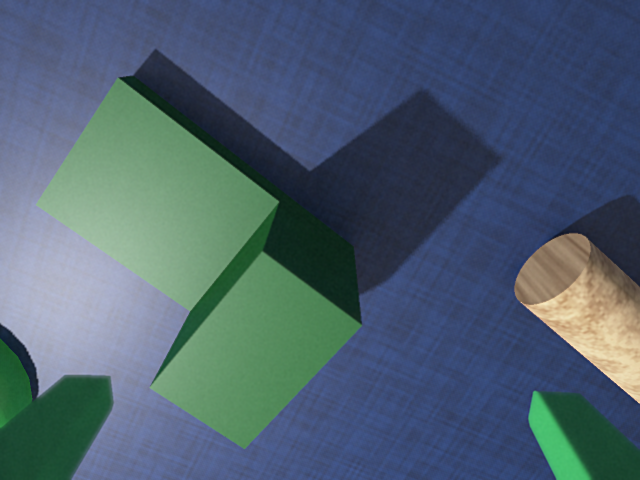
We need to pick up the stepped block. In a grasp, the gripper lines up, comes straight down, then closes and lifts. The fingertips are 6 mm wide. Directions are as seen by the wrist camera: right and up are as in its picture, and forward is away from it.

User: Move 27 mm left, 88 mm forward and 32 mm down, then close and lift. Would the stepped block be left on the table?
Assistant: Yes.

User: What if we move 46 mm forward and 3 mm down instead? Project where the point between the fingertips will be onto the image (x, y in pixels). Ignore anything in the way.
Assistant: [320, 354]
